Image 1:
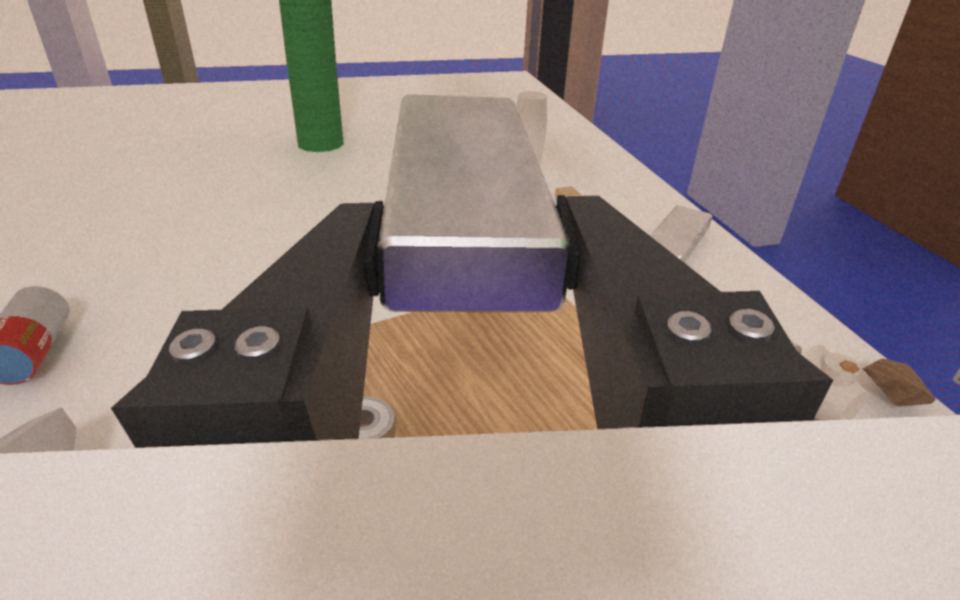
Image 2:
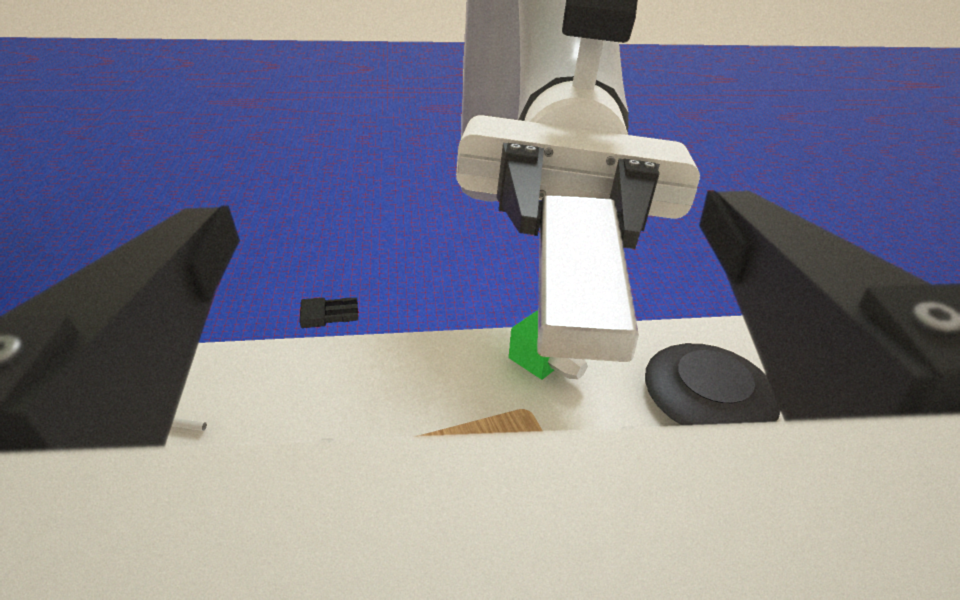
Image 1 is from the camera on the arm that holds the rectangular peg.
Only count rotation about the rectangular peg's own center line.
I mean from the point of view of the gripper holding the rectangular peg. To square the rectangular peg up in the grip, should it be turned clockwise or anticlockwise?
Anticlockwise
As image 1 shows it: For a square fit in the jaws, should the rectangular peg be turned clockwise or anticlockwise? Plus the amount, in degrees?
Anticlockwise, 4°
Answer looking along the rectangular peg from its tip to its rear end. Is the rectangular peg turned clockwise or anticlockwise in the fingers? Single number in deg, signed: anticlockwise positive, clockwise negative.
4
